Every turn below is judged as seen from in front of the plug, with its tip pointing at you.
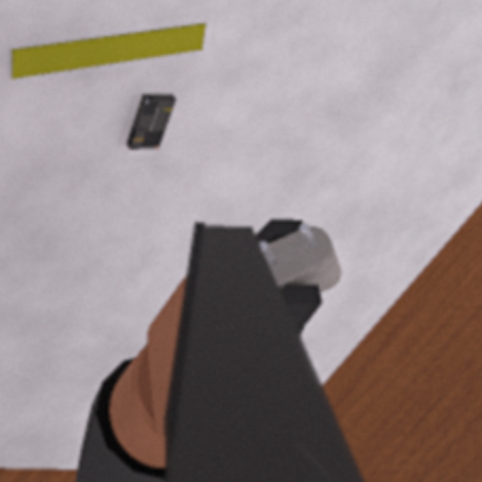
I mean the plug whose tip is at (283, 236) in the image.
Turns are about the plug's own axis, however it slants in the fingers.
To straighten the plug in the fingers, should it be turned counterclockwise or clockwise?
clockwise
